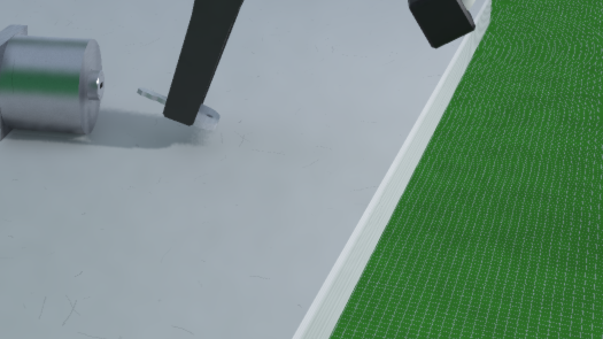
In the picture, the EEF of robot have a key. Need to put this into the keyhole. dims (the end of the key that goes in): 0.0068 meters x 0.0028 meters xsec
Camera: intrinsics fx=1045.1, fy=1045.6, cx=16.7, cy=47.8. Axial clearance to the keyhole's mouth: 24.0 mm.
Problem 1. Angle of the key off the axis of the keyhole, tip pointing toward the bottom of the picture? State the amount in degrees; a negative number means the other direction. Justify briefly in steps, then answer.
Tip at [138, 89]
30 mm back along its center line: [187, 110]
If it were straight, that would be at [190, 93]
The difference has a component of 17.0 px toward the bottom of the picture
At about 1.77 px/mm, that's 17.0 / 1.77 = 9.6 mm
Its back end leans asin(9.6 / 30) = 19° that way, so its tip points toward the top of the picture
So: -19
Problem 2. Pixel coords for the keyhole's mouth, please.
[101, 85]
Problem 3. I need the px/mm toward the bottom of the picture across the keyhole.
1.7
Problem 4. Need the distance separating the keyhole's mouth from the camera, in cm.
61.8 cm
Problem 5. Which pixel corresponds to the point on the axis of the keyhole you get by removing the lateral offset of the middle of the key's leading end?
[141, 88]
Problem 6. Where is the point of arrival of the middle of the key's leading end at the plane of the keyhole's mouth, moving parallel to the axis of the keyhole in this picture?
[97, 87]
